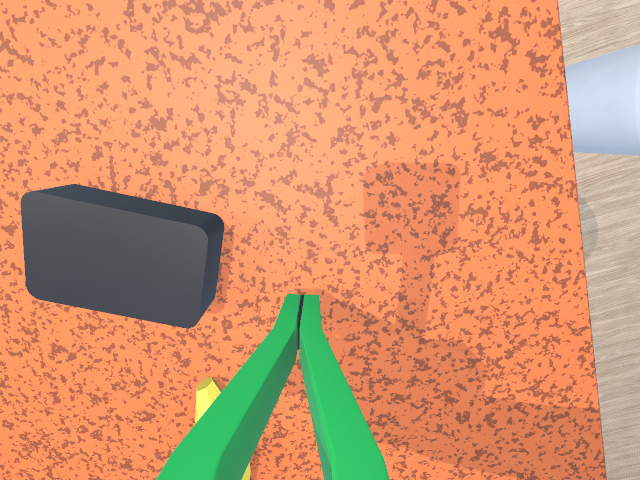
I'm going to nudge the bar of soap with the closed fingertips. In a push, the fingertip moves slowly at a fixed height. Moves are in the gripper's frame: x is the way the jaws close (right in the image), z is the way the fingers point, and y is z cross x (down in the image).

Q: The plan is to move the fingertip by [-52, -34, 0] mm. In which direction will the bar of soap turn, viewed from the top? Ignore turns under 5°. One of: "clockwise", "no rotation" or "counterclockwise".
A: counterclockwise

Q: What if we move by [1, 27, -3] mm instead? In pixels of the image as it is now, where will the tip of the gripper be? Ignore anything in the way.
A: [304, 361]
